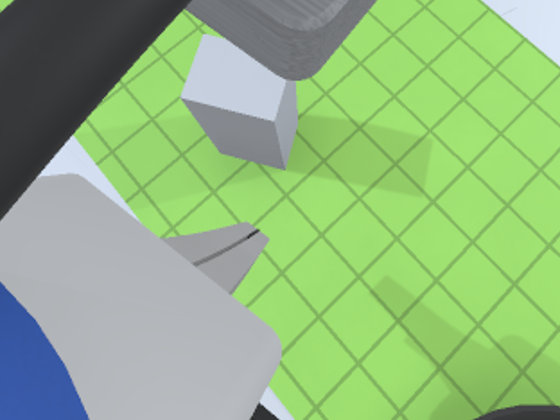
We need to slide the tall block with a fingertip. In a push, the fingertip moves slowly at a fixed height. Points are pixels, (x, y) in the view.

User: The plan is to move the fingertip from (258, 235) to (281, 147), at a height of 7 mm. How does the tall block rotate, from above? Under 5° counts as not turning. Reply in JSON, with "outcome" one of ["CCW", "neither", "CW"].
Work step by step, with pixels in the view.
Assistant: In the view, it goes mostly up.
The center of mass is at (250, 112). Projected to the push's height, it's at (258, 135).
The push's line passes right of the center of mass.
Pushing up, right of the center of mass, turns it counterclockwise.
Answer: {"outcome": "CCW"}
